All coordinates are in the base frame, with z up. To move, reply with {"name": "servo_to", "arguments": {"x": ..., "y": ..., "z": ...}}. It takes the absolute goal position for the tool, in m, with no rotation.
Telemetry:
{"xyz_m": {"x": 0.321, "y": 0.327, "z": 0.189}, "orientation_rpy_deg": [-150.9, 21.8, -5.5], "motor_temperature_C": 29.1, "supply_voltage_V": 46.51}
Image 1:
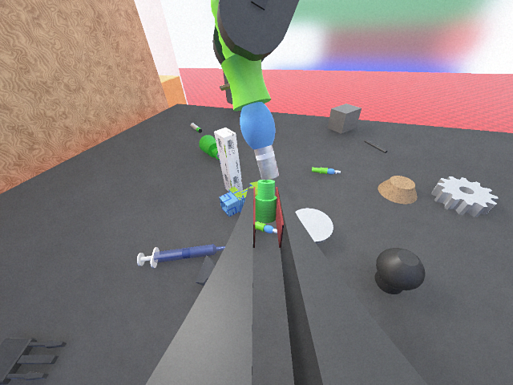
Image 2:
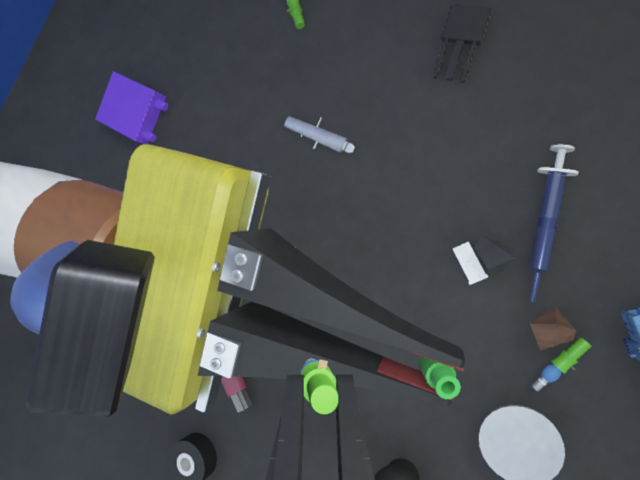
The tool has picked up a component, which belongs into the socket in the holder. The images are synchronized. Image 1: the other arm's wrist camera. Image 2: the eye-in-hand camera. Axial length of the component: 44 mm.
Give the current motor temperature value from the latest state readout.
29.1 C
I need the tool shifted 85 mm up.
{"name": "servo_to", "arguments": {"x": 0.321, "y": 0.327, "z": 0.274}}
